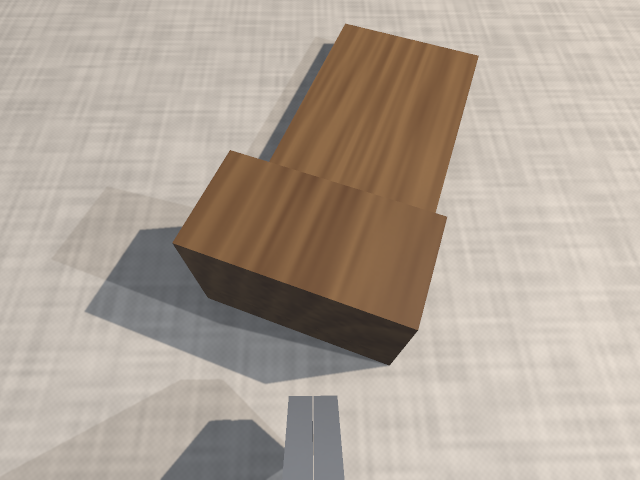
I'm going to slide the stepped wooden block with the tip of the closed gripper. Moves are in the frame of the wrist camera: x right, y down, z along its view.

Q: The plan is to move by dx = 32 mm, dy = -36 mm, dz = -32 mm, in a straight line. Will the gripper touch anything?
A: No.
